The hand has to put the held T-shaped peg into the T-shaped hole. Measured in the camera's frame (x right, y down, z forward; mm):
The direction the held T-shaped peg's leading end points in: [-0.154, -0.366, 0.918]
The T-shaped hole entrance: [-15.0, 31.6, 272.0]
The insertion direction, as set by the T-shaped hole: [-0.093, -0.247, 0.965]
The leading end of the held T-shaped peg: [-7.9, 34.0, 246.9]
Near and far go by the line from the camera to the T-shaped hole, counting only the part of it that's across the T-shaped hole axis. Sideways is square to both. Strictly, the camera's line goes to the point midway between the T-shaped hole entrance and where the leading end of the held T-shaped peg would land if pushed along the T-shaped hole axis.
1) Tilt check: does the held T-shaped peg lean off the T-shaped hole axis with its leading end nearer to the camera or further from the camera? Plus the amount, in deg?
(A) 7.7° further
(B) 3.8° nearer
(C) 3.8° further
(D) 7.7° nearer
D
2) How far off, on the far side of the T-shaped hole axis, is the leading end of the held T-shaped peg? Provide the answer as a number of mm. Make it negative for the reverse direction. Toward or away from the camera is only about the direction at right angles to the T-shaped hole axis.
-3.3
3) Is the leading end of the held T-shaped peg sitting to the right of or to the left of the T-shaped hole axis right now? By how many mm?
5.1 mm right
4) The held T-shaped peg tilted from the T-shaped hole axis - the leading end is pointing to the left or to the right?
Left
